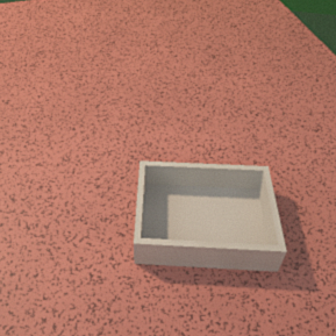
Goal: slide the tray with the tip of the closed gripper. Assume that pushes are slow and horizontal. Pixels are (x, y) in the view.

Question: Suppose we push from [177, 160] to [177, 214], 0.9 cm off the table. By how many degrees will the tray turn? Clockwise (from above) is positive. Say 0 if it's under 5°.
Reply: -28
